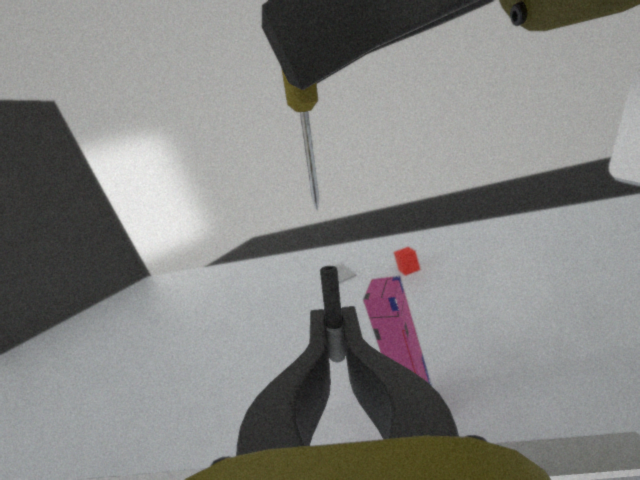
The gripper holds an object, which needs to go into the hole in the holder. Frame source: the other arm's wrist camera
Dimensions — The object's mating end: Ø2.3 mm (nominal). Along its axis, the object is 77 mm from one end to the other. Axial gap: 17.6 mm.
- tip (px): [317, 210]
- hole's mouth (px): [328, 268]
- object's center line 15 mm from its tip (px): [310, 158]
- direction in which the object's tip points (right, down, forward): [0.12, 0.87, 0.48]
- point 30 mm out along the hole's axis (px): [318, 165]
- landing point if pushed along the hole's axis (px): [323, 267]
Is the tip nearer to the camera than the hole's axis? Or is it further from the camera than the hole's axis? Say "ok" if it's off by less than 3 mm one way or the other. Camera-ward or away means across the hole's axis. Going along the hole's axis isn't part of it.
ok
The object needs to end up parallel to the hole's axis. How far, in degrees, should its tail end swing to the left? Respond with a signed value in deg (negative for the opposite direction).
-1
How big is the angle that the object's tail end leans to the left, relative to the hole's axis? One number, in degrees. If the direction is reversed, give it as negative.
1
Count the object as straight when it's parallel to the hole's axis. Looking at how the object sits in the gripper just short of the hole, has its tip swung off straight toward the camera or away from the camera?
Its tip has swung 13° away from the camera.
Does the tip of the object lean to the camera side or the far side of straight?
It leans to the far side, by 13°.
